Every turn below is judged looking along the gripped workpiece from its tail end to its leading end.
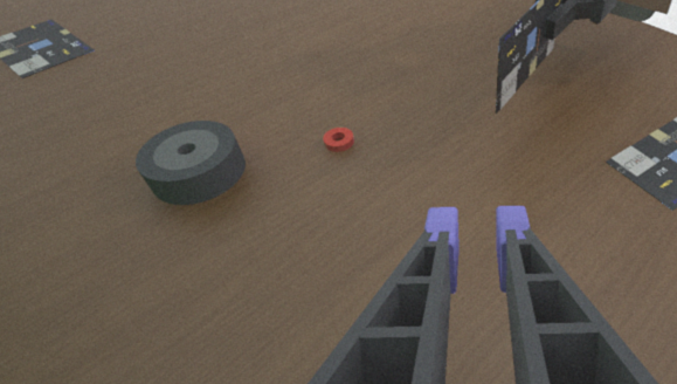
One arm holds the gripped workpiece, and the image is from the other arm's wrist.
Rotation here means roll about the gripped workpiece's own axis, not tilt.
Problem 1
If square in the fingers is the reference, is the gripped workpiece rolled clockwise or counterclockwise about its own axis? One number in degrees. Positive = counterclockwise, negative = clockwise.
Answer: 0

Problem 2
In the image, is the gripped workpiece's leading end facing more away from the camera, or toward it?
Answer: Toward
